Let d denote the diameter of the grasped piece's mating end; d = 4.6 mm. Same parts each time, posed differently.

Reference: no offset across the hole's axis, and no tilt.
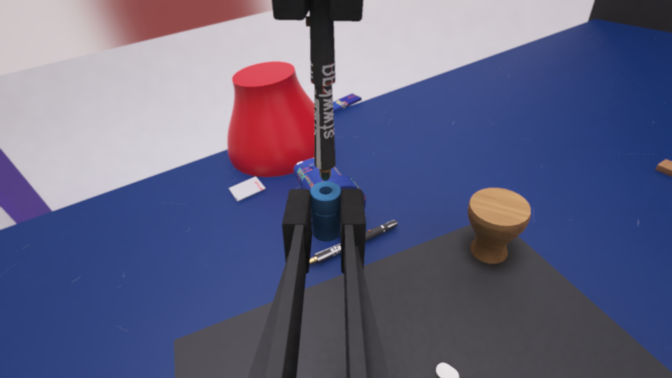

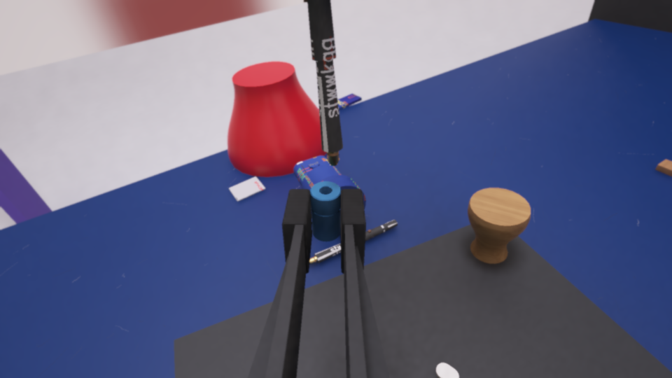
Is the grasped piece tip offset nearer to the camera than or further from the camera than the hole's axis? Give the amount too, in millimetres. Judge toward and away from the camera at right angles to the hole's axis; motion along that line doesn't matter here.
2.2 mm further
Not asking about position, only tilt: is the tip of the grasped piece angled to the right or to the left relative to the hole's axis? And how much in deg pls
4° right
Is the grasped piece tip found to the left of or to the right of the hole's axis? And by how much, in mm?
3.4 mm right

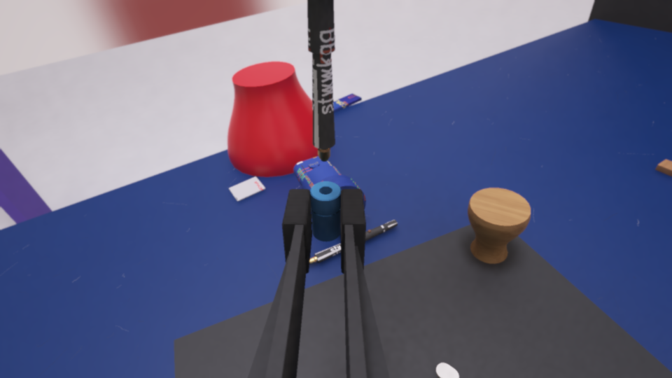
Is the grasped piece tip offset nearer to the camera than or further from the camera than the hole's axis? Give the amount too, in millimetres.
2.5 mm nearer
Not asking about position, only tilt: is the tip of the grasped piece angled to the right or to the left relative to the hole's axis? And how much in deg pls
0°
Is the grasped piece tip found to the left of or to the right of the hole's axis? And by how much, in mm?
0.2 mm left

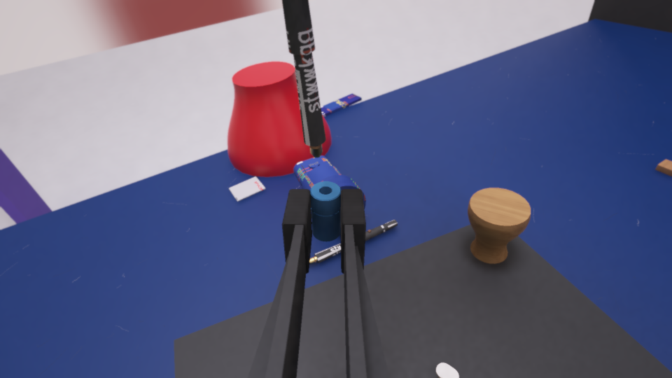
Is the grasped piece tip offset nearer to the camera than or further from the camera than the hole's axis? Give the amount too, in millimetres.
0.7 mm further
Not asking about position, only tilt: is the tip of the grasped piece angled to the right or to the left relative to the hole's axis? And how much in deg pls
5° right
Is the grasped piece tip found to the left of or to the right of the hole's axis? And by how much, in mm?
2.9 mm left

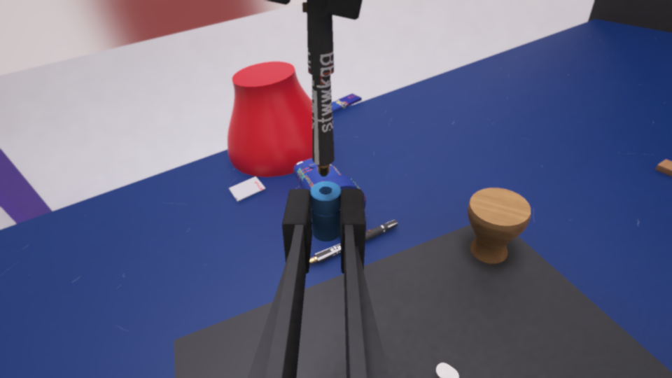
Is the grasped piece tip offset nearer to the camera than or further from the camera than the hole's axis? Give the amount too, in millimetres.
3.4 mm nearer
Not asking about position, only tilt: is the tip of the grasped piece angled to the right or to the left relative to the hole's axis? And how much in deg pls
0°
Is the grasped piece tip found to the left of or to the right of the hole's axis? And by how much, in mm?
0.6 mm left

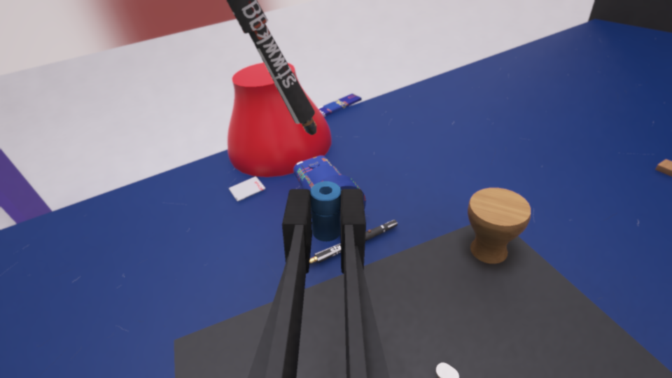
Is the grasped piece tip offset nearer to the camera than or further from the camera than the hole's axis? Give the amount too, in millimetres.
1.8 mm further
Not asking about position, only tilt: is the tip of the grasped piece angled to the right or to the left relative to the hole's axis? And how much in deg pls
23° right
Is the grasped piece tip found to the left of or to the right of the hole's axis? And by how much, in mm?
3.9 mm left

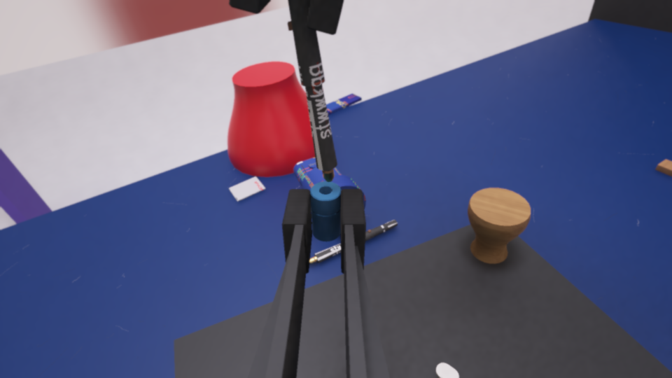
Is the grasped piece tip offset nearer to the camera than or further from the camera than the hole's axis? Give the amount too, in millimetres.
0.5 mm further
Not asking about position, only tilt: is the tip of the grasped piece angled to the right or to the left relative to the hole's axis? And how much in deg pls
7° right
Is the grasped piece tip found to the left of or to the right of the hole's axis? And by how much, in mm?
1.6 mm right

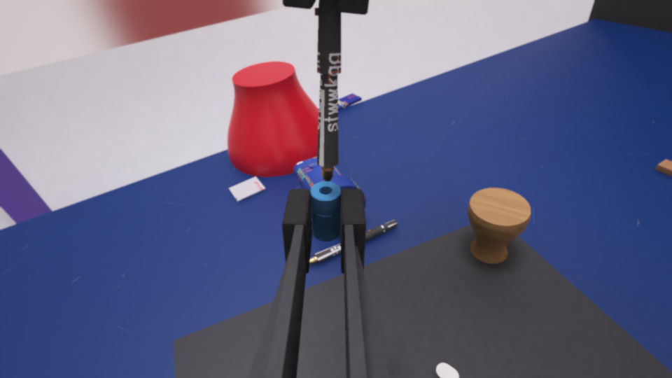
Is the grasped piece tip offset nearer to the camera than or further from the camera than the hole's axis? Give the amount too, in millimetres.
3.3 mm nearer
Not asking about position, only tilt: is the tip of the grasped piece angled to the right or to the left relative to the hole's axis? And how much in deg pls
2° left
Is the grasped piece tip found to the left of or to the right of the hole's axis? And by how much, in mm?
0.8 mm right
